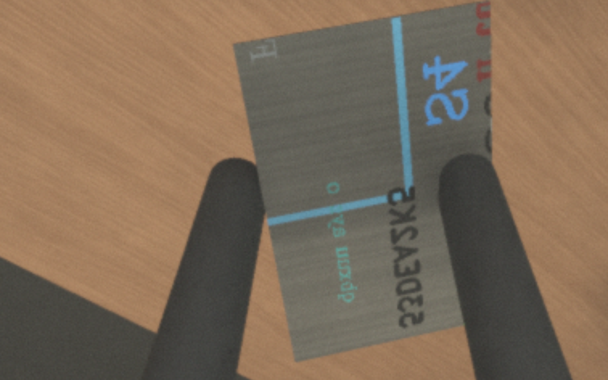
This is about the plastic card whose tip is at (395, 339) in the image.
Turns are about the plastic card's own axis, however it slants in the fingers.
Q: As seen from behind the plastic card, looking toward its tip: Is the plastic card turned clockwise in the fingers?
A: no
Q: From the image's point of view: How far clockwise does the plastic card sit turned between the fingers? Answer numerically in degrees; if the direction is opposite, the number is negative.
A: -11
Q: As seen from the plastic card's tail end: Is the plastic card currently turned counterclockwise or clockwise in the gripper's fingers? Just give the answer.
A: counterclockwise
